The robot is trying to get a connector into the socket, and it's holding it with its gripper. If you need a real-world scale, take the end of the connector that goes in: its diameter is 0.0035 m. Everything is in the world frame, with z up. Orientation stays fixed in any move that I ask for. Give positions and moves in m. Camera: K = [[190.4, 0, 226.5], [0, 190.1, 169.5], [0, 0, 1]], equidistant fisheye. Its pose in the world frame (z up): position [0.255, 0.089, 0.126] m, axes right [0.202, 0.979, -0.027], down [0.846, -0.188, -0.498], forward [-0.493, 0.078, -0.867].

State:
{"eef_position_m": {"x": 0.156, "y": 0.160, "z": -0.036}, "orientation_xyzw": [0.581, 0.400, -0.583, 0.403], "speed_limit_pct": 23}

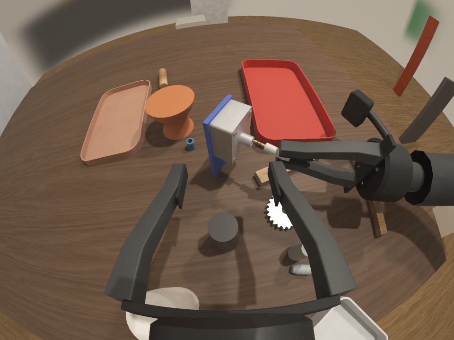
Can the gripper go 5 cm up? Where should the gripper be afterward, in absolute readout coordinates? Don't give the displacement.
{"x": 0.156, "y": 0.160, "z": 0.014}
